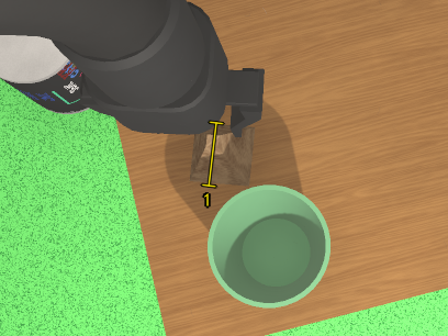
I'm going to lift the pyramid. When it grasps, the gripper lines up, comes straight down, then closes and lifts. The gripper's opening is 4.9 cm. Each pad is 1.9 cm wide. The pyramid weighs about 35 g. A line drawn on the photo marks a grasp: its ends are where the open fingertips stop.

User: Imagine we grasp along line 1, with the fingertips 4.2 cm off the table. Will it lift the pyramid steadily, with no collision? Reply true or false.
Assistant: true
